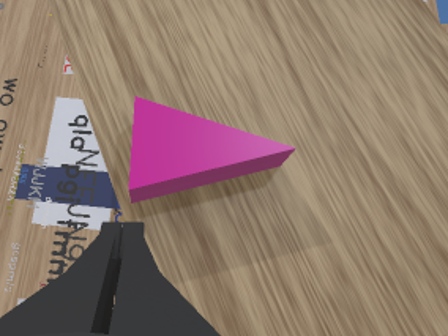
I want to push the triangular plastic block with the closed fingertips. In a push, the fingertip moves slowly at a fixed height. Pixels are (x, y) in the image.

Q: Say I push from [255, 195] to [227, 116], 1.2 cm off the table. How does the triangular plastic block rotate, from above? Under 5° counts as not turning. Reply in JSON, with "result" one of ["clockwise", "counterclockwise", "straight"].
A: {"result": "counterclockwise"}

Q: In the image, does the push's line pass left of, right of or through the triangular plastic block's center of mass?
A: Right of it
